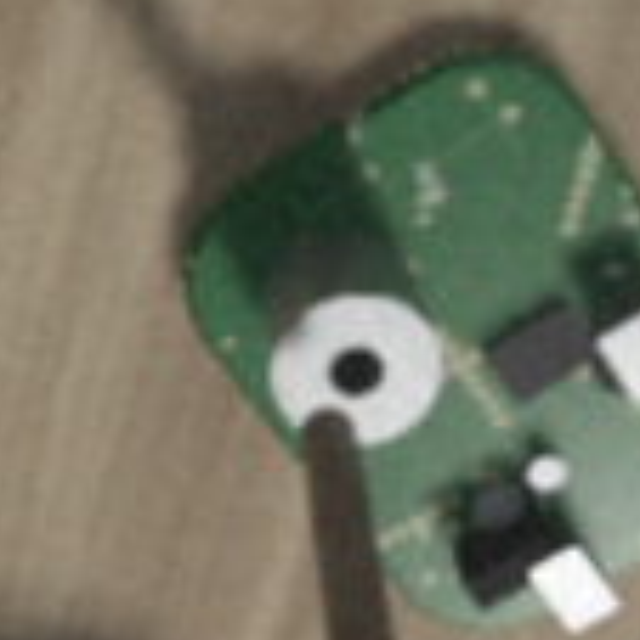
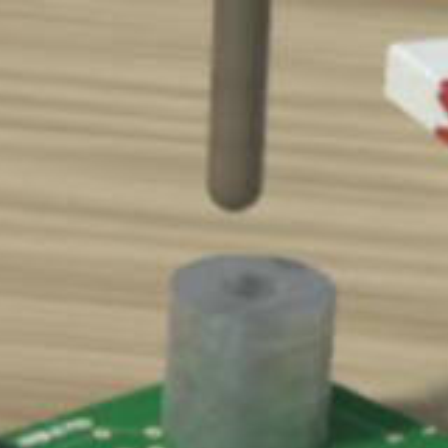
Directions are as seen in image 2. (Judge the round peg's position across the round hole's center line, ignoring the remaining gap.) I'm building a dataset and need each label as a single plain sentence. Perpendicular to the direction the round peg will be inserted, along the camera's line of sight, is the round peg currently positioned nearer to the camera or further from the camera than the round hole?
It is positioned further from the camera.
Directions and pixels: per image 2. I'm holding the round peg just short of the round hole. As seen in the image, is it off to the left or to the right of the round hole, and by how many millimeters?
To the left, 2.1 mm
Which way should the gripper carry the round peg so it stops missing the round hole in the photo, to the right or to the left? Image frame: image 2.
It should carry it to the right.
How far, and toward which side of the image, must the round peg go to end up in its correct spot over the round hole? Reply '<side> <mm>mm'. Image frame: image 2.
right 2.1mm
